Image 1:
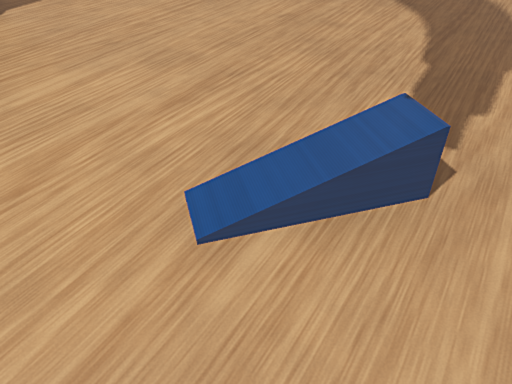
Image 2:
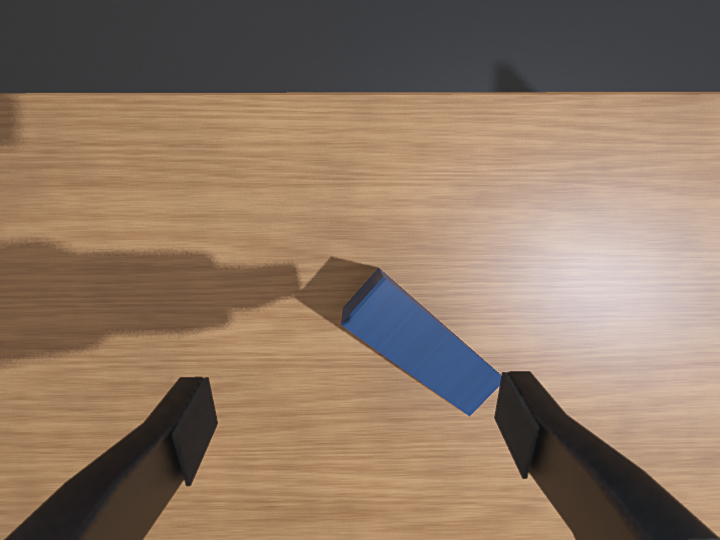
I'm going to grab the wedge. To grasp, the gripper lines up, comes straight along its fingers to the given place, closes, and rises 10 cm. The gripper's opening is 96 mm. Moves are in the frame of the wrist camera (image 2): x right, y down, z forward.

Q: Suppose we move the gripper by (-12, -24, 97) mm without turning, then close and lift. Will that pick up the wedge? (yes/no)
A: no

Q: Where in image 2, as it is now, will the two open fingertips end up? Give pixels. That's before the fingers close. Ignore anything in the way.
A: (258, 302) and (418, 300)
